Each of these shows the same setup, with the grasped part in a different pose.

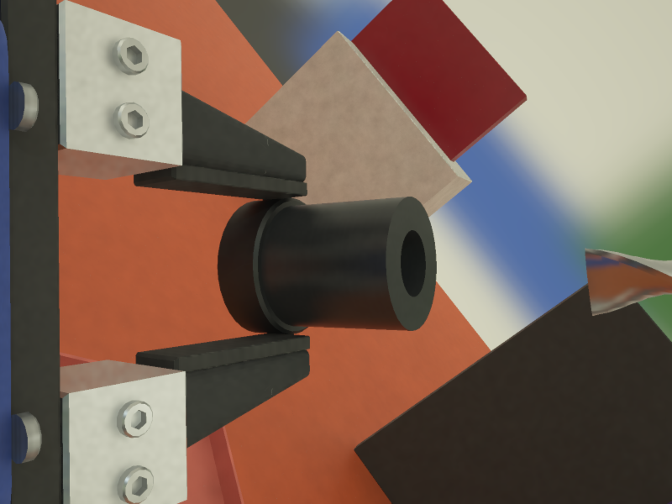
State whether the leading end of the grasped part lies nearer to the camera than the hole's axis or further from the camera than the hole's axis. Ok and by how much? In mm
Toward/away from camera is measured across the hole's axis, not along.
further, 1 mm
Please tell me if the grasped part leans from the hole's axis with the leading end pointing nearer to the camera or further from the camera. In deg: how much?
nearer, 3 deg
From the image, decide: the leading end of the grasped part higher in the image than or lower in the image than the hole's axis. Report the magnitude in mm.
lower, 3 mm
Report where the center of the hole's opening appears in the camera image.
(413,263)
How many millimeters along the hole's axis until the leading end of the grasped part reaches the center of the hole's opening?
27 mm

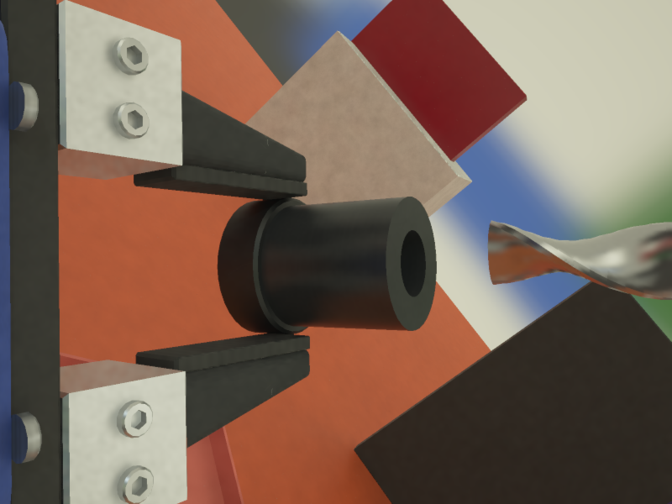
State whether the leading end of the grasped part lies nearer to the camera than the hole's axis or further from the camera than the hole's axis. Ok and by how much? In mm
nearer, 1 mm
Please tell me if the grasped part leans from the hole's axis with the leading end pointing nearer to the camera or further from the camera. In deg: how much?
further, 4 deg
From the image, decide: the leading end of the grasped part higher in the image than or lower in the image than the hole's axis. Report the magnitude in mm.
higher, 1 mm
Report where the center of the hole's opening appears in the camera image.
(413,263)
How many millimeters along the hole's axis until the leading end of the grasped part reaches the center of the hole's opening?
13 mm

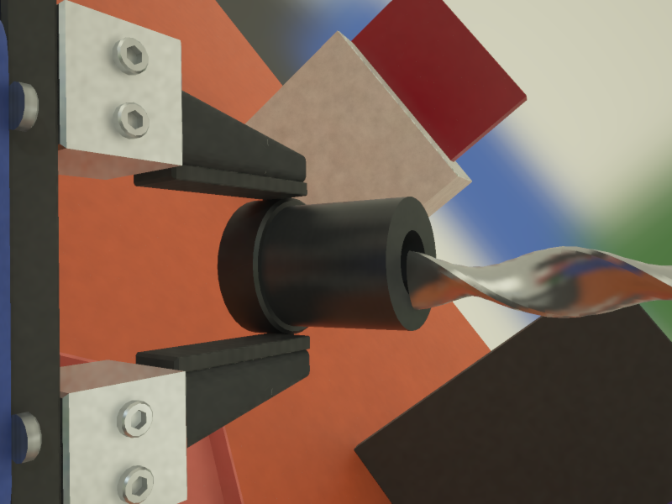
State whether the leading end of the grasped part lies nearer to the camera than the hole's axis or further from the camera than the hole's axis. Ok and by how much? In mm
nearer, 1 mm
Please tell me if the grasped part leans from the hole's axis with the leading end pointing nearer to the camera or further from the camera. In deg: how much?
further, 1 deg
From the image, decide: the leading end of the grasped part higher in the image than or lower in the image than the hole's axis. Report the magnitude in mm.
lower, 3 mm
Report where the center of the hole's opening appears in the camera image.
(413,263)
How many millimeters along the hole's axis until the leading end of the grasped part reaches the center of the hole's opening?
0 mm

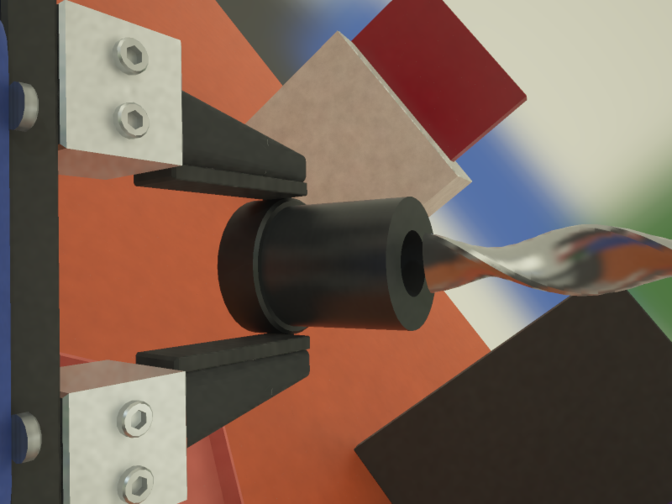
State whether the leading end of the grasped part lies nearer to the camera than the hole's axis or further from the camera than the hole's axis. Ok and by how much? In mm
0 mm
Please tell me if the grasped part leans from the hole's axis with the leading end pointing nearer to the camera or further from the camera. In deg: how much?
0 deg
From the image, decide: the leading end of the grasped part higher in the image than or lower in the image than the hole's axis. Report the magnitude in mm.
0 mm
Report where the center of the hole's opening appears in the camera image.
(413,263)
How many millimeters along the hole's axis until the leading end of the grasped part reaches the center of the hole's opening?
3 mm

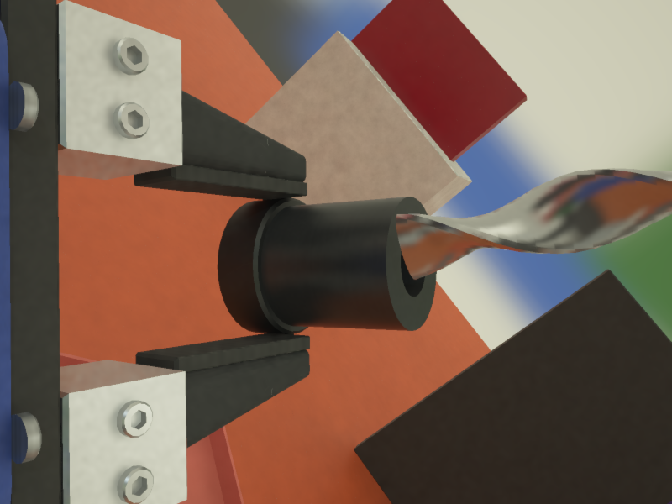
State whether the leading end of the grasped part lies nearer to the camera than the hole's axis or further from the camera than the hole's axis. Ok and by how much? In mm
nearer, 9 mm
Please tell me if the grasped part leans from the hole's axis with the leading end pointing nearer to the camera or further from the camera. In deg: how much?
0 deg
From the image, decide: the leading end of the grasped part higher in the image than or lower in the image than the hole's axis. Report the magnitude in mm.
higher, 3 mm
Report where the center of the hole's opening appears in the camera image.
(413,263)
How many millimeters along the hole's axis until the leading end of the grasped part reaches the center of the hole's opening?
3 mm

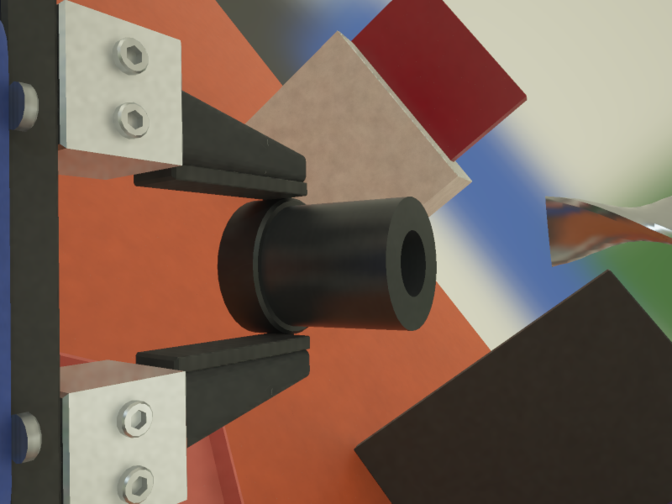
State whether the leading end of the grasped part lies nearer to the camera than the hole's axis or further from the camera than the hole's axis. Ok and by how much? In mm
nearer, 4 mm
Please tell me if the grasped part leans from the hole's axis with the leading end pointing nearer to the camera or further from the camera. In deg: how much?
nearer, 8 deg
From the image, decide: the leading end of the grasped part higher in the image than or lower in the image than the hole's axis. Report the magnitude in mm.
higher, 4 mm
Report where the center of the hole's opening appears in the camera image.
(413,263)
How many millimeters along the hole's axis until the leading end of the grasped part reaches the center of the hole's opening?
22 mm

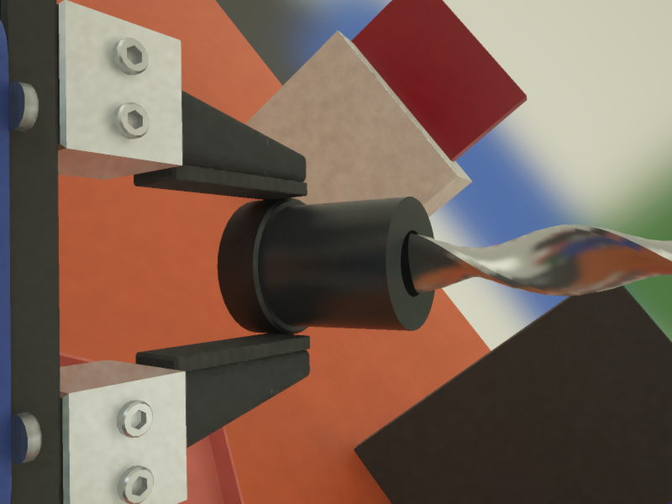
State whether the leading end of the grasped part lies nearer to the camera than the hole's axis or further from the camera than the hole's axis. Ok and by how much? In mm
0 mm
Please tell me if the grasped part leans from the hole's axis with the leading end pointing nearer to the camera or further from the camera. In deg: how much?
further, 2 deg
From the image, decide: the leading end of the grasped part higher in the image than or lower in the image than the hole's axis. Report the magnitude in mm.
0 mm
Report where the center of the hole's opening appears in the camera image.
(413,263)
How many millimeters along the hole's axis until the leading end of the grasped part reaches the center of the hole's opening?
0 mm
